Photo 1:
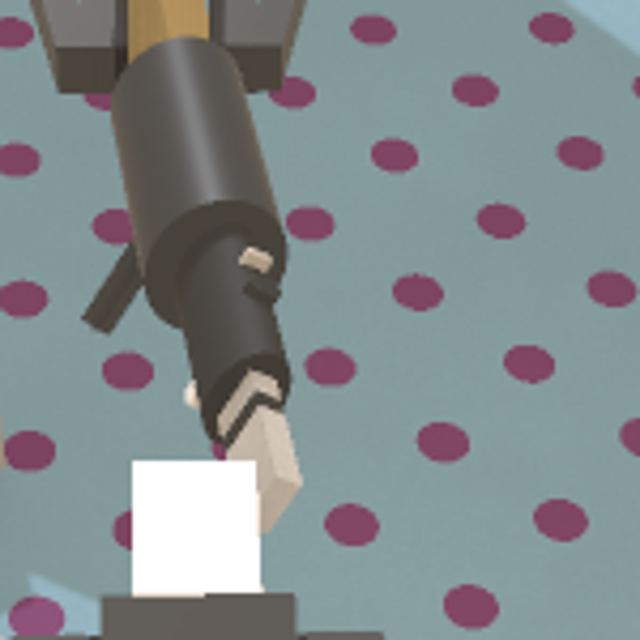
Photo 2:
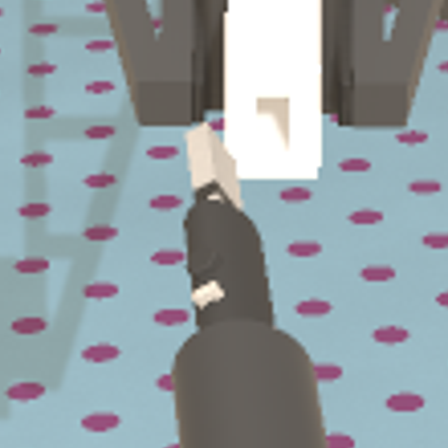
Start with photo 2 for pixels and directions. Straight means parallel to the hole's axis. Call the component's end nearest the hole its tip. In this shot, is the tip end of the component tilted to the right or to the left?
It's tilted to the left.
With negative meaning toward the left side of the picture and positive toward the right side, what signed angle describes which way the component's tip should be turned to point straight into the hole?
+6°
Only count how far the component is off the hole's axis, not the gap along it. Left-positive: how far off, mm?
4.0 mm
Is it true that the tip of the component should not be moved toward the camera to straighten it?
Yes
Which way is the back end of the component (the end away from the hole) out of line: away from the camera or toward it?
Away from the camera
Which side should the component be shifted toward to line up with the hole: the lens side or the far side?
the lens side
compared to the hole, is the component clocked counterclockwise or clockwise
counterclockwise
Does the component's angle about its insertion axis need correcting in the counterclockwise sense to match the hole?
No.
